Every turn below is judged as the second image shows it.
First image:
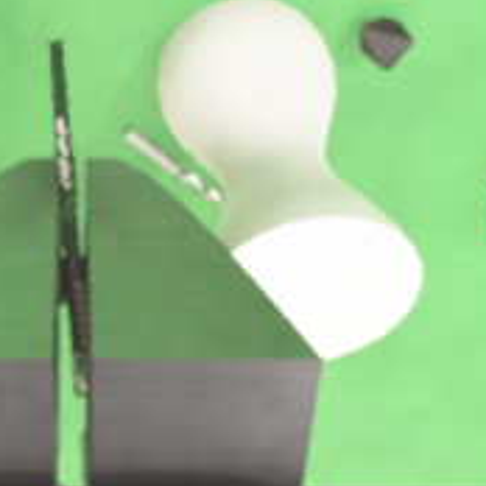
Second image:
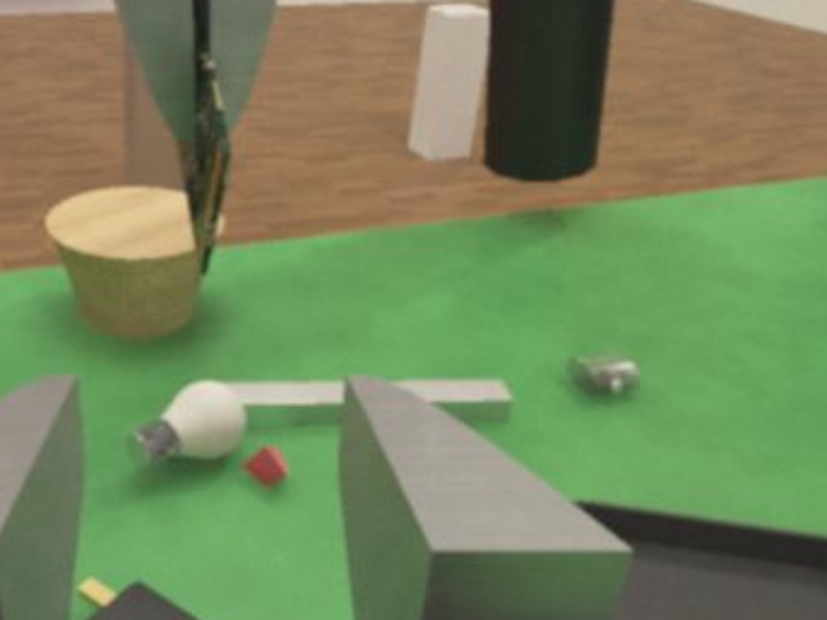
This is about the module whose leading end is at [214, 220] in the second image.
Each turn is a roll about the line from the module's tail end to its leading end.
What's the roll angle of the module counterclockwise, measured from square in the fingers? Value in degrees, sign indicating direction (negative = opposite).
-5
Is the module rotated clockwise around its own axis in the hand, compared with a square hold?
yes
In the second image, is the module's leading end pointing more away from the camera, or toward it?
toward
